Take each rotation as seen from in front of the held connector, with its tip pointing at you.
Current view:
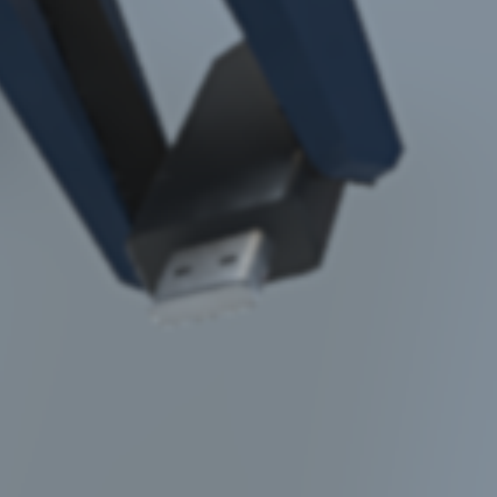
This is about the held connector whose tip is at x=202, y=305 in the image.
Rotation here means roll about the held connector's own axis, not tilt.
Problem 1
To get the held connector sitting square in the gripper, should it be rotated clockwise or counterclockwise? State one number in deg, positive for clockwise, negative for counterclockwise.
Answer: -17
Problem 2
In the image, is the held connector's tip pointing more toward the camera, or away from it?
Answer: toward
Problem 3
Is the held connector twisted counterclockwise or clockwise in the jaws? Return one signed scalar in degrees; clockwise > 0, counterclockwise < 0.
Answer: 17
